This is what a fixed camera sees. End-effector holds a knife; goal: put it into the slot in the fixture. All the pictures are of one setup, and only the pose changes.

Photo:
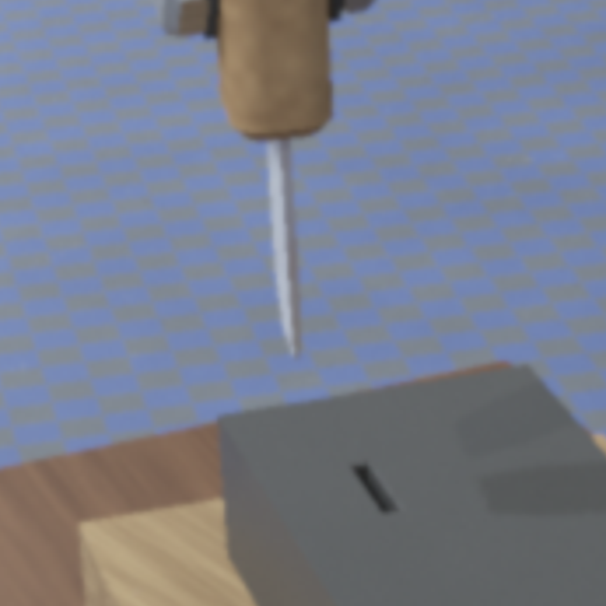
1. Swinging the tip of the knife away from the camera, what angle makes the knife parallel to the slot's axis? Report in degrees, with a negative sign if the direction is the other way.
-0.3
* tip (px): x=291, y=342
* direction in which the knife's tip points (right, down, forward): [0.05, 0.90, 0.43]

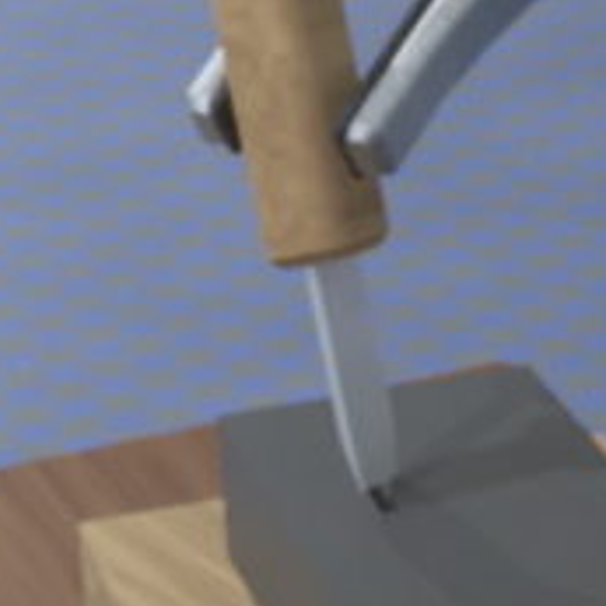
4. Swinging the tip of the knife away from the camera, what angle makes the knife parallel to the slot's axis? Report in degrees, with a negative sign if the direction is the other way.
18.2
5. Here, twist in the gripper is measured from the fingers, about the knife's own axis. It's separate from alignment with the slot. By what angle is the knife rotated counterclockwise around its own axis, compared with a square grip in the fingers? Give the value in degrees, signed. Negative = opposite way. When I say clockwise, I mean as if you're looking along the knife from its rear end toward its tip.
11.6
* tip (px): x=379, y=482
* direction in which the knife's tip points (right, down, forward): [0.21, 0.97, 0.12]

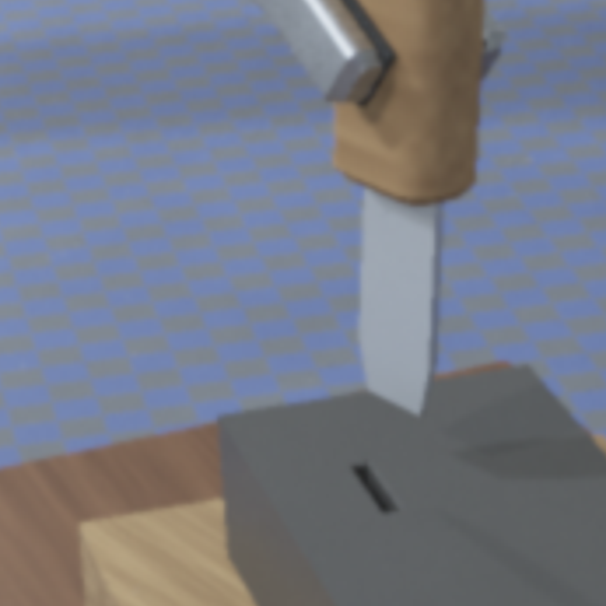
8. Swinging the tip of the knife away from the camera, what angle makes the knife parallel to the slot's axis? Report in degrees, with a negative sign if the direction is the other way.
1.2
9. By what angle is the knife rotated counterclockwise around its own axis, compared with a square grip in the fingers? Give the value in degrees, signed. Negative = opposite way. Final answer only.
-1.6
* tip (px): x=395, y=401
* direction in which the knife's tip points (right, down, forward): [-0.03, 0.91, 0.41]

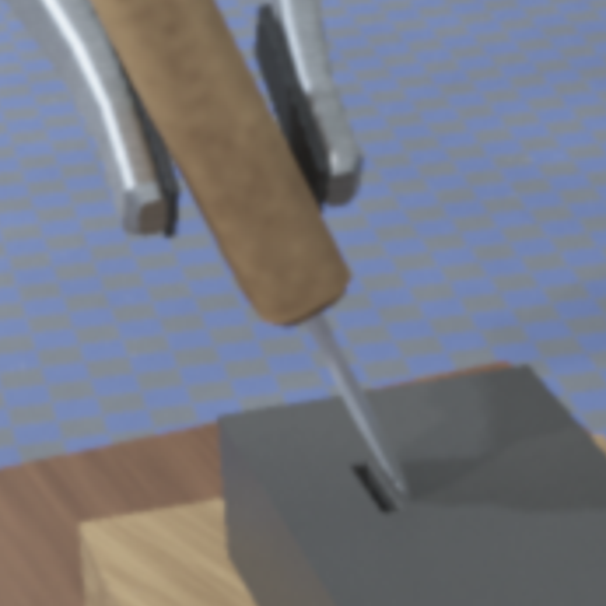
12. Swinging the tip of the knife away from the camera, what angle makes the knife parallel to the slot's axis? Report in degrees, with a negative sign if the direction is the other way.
-4.0
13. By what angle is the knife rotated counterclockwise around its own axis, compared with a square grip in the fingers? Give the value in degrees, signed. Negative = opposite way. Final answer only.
-0.4
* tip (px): x=396, y=480
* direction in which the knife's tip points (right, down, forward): [0.41, 0.79, 0.45]
